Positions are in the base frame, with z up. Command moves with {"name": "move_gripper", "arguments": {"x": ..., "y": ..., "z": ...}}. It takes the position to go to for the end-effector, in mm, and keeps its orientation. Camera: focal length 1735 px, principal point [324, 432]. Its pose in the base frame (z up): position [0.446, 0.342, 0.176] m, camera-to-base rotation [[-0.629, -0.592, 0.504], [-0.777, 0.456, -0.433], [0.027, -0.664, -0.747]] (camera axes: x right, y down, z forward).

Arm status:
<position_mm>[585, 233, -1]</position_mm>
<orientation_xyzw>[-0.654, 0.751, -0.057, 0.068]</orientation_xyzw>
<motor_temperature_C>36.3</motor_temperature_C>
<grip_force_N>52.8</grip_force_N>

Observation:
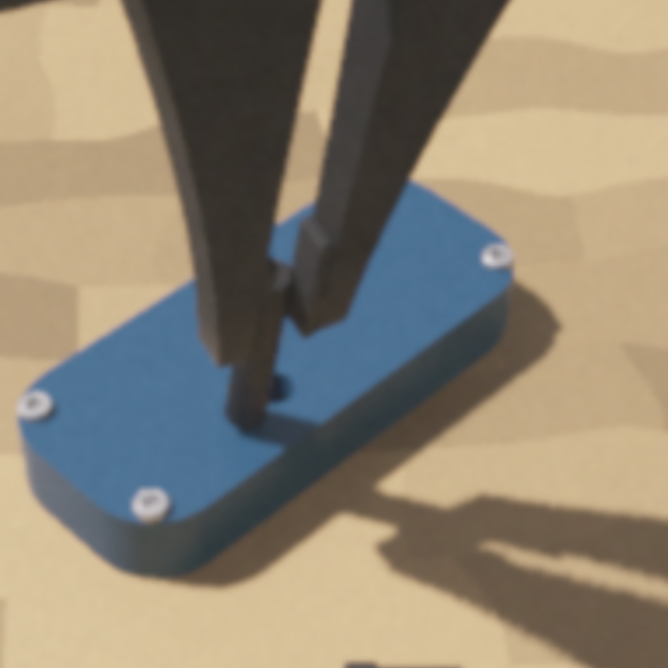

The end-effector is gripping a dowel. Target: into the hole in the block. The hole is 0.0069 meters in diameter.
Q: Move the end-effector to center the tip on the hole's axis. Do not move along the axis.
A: {"name": "move_gripper", "arguments": {"x": 588, "y": 225, "z": -1}}
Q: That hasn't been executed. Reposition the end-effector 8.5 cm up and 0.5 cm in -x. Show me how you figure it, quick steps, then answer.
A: Now at [585, 233, -1]
Move by [-5, 0, 85]
x: 585 - 5 = 580
y: 233 + 0 = 233
z: -1 + 85 = 84
Answer: {"name": "move_gripper", "arguments": {"x": 580, "y": 233, "z": 84}}
